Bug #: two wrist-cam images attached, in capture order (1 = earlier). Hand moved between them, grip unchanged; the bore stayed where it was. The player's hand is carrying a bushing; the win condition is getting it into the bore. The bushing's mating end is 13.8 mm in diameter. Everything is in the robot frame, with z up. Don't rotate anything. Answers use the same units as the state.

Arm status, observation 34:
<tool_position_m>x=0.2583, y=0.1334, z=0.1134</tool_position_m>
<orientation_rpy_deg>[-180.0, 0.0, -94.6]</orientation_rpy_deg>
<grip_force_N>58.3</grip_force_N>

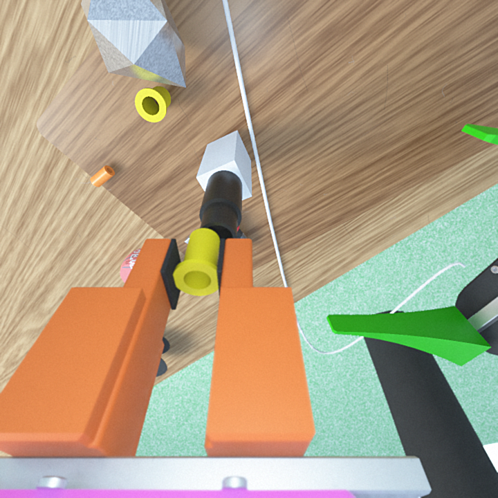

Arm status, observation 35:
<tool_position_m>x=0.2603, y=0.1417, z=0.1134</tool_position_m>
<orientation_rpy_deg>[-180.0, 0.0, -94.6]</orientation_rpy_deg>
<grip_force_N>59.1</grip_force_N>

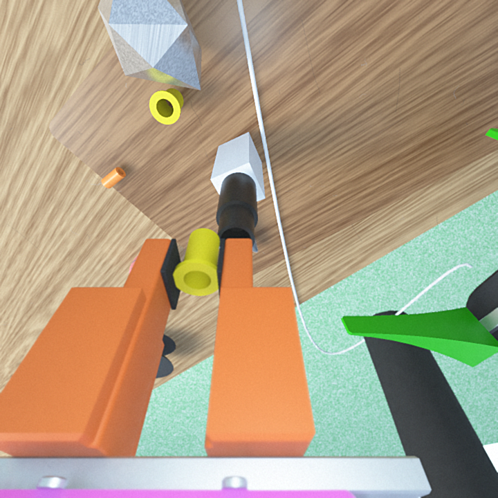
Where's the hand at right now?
x=0.2603, y=0.1417, z=0.1134
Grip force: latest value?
59.1 N
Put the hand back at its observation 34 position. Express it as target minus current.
x=-0.0020, y=-0.0083, z=0.0000
